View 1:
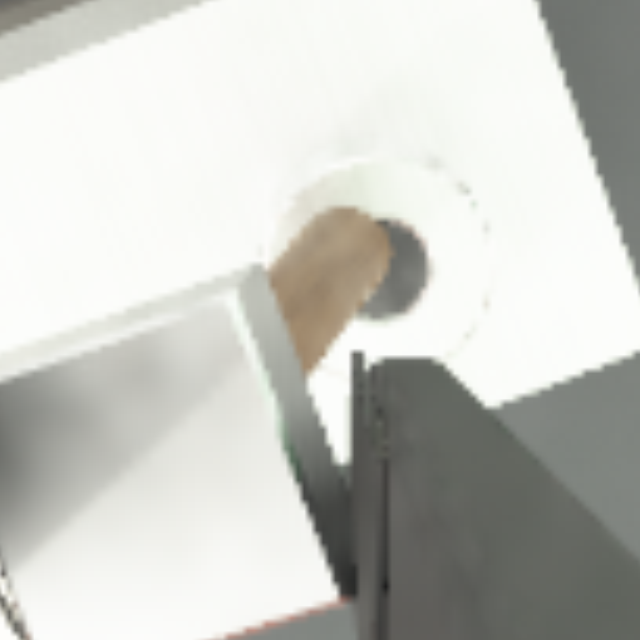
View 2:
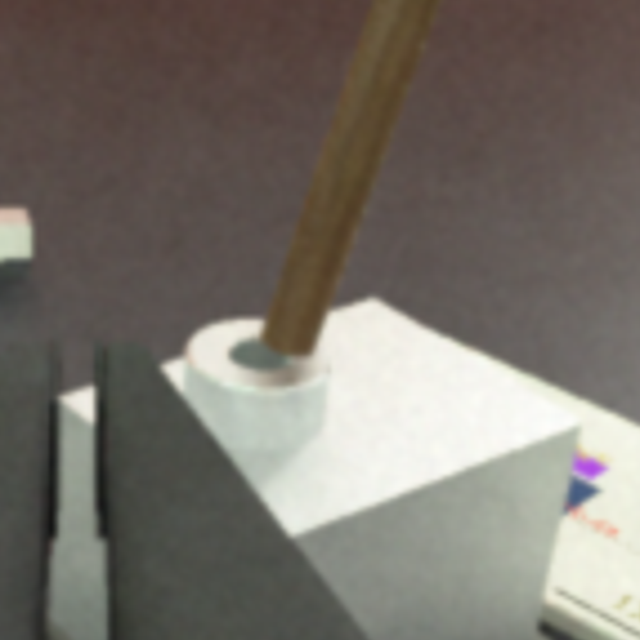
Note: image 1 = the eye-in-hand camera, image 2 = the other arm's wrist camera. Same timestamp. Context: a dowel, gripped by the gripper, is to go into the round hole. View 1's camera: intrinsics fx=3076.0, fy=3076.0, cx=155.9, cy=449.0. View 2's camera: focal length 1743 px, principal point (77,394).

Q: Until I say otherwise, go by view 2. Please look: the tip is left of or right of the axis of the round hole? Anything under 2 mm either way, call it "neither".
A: Right
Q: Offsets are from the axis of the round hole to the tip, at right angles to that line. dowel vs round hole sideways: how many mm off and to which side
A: 3 mm, right
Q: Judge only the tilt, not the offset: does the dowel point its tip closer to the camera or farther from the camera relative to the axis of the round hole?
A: Closer
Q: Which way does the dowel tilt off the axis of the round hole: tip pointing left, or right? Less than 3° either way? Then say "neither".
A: Left
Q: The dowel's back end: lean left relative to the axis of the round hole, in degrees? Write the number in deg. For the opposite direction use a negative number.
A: -11
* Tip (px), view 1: (345,252)
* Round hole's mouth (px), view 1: (379,270)
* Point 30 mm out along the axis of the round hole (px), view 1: (408,355)
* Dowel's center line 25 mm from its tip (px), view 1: (292,314)
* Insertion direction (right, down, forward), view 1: [0.00, -0.26, 0.97]
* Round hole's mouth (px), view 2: (259,353)
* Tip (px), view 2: (287,343)
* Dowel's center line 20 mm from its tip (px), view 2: (336,204)
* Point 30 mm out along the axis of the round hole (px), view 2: (282,138)
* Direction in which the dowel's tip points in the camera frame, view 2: [-0.24, 0.85, 0.46]
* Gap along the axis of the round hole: 2 mm
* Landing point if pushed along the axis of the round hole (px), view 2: (285,359)
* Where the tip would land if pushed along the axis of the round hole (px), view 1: (343,246)
